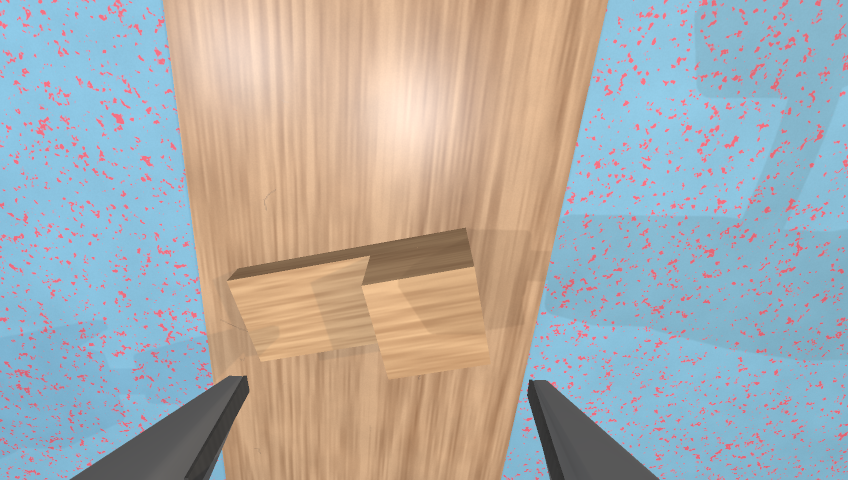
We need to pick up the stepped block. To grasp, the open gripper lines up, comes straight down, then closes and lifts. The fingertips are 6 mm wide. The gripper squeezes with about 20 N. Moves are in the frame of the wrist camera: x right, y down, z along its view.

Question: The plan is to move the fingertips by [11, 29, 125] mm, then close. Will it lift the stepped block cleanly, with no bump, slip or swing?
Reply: No.

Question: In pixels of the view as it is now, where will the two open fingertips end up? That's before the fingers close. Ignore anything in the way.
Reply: [356, 360] and [494, 362]

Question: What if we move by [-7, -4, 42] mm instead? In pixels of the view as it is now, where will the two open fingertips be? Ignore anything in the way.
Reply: [275, 334] and [482, 337]

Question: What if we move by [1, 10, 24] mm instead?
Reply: [279, 388] and [512, 391]
